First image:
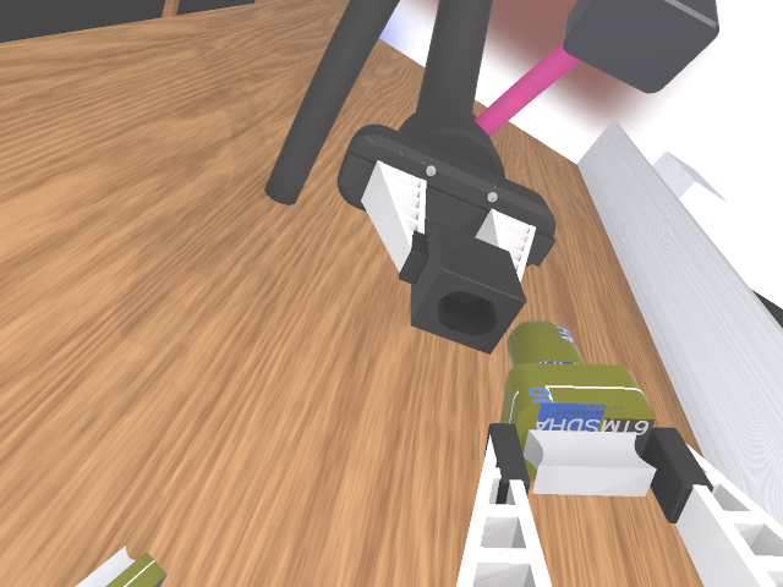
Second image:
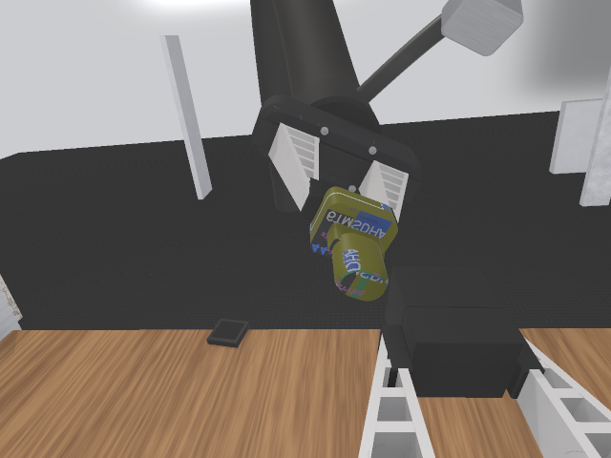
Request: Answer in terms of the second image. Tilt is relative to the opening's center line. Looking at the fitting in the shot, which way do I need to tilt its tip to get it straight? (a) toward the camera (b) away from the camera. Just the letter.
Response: a
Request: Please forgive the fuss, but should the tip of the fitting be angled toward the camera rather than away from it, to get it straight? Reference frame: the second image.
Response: Yes
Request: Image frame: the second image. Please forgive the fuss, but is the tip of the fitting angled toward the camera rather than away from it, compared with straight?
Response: No
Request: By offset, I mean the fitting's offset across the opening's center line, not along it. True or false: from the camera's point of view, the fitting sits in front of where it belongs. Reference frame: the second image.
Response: True
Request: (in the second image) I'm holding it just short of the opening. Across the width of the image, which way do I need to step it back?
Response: To the right.
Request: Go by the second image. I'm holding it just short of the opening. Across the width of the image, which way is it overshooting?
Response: To the left.
